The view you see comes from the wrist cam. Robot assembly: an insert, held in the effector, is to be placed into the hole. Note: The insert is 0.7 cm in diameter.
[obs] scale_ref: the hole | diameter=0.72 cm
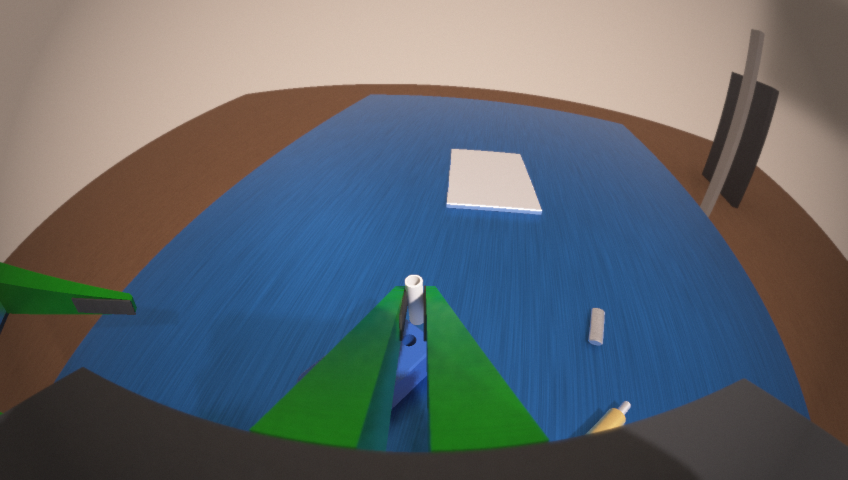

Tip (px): [417, 318]
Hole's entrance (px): [409, 340]
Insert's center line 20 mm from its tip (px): [414, 288]
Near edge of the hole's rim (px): [409, 346]
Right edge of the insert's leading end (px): [425, 318]

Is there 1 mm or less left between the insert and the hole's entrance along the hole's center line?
No
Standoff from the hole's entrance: 17.4 mm
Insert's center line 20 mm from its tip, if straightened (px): [416, 289]
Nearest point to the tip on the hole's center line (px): [407, 319]
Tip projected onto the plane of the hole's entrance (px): [417, 339]

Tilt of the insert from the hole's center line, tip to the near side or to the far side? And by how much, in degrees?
0°
